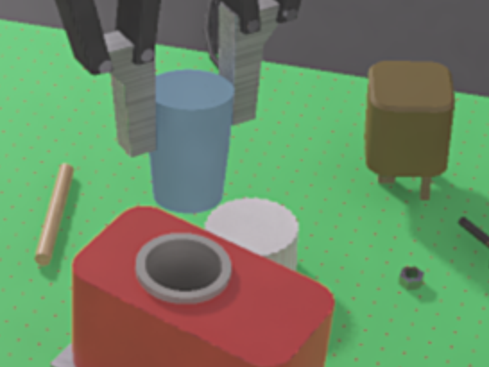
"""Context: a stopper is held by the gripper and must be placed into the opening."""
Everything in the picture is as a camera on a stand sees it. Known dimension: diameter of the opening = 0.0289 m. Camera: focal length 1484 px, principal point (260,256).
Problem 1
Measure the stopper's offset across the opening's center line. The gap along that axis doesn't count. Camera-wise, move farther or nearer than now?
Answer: Farther
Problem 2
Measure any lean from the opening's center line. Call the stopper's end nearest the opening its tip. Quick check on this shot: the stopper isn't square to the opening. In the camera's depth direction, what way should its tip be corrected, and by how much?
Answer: Away from the camera, 8.9°
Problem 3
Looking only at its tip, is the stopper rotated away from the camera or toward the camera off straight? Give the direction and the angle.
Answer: Toward the camera, 8.9°
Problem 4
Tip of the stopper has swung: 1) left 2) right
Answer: 2
